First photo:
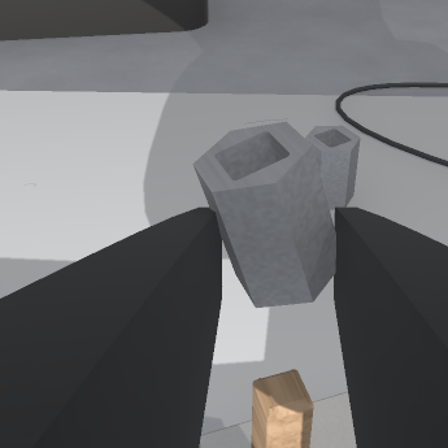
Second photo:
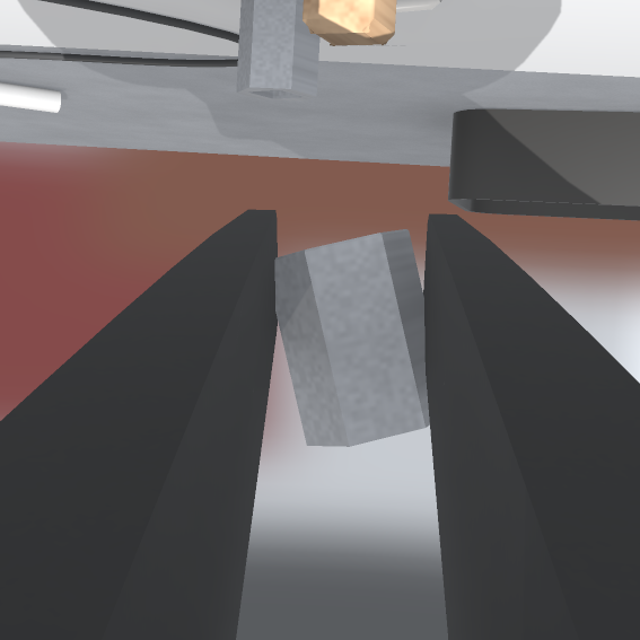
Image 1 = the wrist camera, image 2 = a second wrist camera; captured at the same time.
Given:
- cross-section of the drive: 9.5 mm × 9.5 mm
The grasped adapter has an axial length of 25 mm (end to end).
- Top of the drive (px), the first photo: (283, 388)
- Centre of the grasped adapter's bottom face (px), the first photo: (289, 269)
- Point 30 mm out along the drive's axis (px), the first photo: (289, 271)
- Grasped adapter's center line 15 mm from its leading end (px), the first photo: (267, 204)
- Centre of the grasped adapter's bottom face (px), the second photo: (336, 244)
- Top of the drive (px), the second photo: (348, 39)
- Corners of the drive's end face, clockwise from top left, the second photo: (308, 32), (367, 31), (387, 45), (331, 46)
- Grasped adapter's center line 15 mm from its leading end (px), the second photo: (361, 353)
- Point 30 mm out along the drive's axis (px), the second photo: (335, 274)
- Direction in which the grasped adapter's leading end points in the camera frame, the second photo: [-0.22, -0.97, -0.03]
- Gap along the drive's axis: 26.1 mm
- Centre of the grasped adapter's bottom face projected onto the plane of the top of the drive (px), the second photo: (348, 47)
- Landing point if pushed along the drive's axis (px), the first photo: (283, 369)
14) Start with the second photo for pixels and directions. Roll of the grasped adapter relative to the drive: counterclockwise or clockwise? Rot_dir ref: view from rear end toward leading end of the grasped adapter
Counterclockwise
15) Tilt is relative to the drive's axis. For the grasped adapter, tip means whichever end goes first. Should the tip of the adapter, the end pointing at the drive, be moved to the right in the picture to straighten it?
Yes
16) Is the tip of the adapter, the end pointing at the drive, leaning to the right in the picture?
No
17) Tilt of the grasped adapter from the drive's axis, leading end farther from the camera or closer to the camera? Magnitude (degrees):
1° farther
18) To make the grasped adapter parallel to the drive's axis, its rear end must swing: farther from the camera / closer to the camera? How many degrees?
1° farther
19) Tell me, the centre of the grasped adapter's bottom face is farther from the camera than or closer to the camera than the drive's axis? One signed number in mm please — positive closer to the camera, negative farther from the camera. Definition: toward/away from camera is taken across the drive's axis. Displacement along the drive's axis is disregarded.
-4.7
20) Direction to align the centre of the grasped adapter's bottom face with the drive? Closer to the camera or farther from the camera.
Closer
